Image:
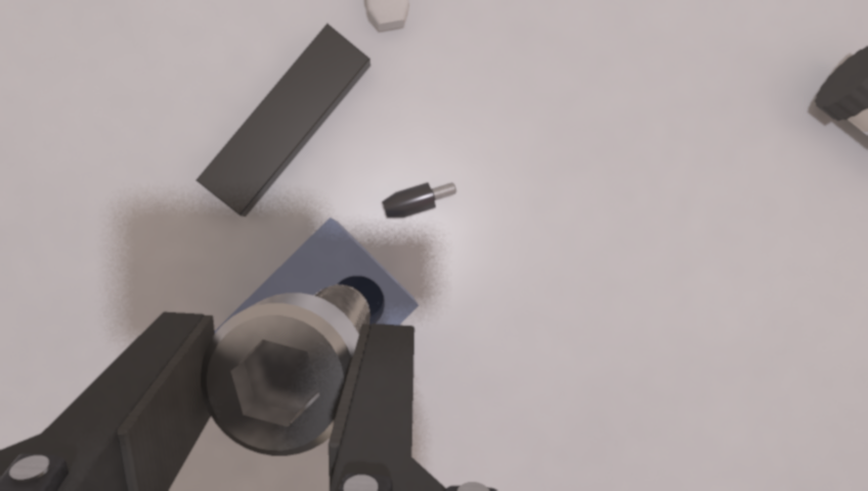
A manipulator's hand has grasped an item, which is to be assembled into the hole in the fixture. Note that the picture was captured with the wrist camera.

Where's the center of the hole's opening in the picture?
(357,303)
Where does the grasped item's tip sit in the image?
(339,315)
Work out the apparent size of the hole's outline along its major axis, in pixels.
56 px
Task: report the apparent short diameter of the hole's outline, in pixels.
55 px
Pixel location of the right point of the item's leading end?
(368,315)
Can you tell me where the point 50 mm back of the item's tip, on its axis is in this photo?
(303,352)
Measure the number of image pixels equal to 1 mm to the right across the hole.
2.7
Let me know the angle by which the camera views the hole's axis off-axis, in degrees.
6°
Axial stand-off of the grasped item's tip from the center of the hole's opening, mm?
Hard to tell from nearly end-on: roughly 27 to 52 mm. A look from the side would help.
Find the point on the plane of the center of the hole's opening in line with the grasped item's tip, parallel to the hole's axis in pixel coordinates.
(346,302)
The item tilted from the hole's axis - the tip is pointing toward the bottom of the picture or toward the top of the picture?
Up
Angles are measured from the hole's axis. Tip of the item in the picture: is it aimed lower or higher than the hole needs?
higher
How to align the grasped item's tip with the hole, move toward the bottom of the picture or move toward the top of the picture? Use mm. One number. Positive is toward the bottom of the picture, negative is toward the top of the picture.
0.2
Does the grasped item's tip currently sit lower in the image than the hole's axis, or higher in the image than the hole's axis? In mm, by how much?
Higher, 0.2 mm
